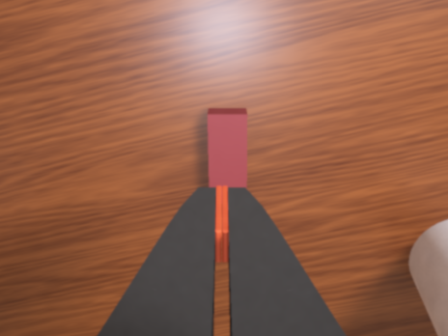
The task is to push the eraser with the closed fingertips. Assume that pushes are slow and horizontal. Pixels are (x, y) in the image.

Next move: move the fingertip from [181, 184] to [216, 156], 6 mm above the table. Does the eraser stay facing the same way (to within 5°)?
Yes.
